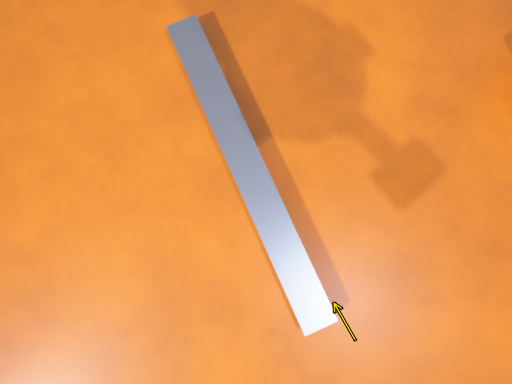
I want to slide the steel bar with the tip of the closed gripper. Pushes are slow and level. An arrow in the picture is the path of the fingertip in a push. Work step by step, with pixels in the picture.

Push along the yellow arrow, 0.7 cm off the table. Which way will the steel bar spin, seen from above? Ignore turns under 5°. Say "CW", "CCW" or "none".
Center of mass: [247, 166]
Path: [355, 339] to [334, 303]
Looking along the push, its line passes 0.5 cm right of the center of mass.
The fingertip meets that side 60° from head-on, so it slides along it, and the force ends up near the center of mass.
Answer: none
